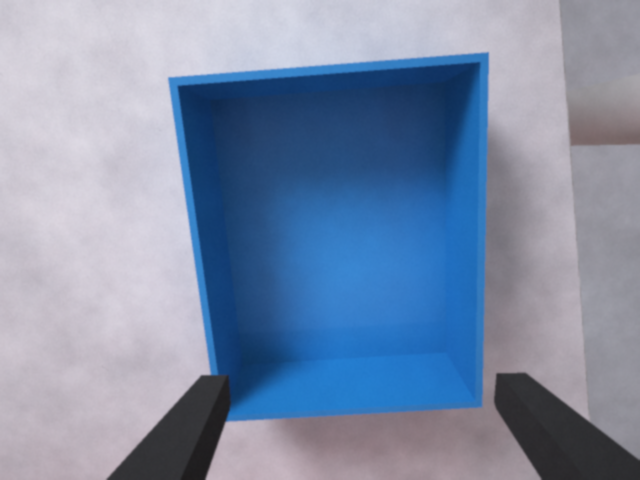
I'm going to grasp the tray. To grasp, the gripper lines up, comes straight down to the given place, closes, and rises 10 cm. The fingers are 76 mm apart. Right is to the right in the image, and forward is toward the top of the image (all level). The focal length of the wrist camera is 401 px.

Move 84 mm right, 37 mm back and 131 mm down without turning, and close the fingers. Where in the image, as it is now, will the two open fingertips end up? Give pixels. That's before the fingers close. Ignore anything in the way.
(415, 321) and (538, 320)

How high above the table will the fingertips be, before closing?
26 mm

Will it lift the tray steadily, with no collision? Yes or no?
Yes

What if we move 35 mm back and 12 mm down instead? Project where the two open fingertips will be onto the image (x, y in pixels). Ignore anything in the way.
(243, 462) and (470, 461)

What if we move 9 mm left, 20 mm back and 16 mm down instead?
(217, 415) and (442, 413)

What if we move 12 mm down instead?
(238, 367) and (479, 365)

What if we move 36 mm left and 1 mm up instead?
(104, 389) and (368, 387)
